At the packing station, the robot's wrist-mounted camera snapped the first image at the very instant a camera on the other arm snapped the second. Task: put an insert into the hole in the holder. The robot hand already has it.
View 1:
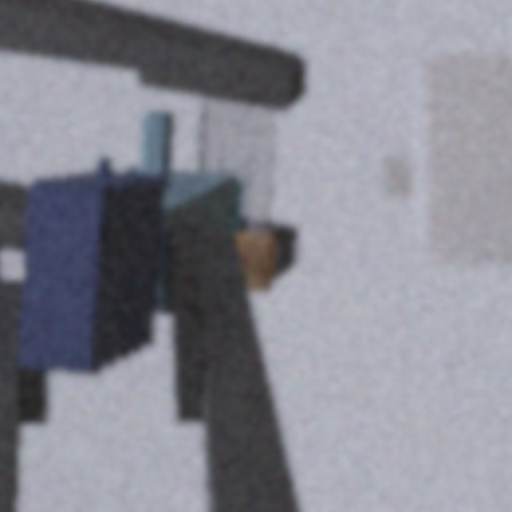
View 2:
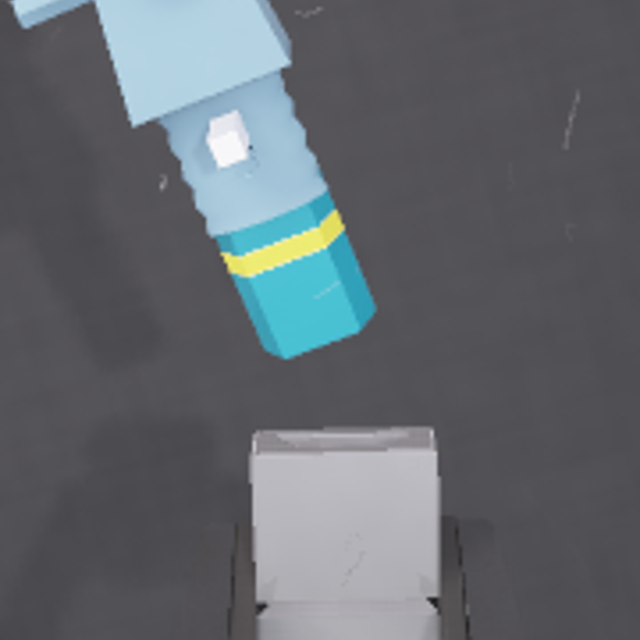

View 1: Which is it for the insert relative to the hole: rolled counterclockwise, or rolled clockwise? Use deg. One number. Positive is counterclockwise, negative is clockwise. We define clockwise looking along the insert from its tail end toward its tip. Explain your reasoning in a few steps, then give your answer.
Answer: Across its tip, its midline runs from (223,271) to (229,182)
Matched to the hole, that would run from (223,271) to (229,182)
So it's rolled about 0°
=> 0
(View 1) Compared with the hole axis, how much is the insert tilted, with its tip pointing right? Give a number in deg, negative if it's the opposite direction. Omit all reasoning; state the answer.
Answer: +10
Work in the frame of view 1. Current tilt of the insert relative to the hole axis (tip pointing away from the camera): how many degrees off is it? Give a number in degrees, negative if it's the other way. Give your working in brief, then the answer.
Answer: Tip at (226,226)
50 mm back along its center line: (127,257)
If it were straight, that would be at (199,433)
The difference has a component of 148.5 px towards the camera
At about 9.3 px/mm, that's 148.5 / 9.3 = 16.0 mm
Its tail end leans asin(16.0 / 50) = 19° that way, so its tip points away from the camera
=> +19
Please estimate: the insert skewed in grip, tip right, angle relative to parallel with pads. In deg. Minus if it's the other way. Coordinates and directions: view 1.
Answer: +14
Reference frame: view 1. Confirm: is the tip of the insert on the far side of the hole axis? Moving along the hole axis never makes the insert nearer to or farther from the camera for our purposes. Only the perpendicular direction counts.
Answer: No
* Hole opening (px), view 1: (232,207)
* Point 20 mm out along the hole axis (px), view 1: (224,274)
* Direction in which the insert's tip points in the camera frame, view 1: [0.26, -0.08, 0.96]
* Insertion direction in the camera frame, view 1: [0.12, -0.42, 0.90]
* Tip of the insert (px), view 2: (322,339)
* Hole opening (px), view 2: (343,440)
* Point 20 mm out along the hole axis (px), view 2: (337,239)
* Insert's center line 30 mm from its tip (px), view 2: (203,58)
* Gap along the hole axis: 10.3 mm
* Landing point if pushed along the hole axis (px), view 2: (325,441)
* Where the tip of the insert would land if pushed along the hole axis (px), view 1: (230,193)
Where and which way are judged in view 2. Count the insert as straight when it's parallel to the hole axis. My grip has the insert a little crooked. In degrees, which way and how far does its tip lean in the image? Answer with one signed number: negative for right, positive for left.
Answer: -19°
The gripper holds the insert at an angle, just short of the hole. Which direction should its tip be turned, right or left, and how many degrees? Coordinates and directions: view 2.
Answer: Left, 19 degrees
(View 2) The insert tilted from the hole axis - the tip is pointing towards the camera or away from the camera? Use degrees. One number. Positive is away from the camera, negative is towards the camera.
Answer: +9
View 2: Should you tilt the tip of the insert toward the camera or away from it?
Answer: toward
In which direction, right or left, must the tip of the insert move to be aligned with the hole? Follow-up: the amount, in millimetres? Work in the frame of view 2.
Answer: Right, 1.8 mm
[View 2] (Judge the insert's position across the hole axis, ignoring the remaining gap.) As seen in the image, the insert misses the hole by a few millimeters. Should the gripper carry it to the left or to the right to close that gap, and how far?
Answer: To the right, 1.8 mm
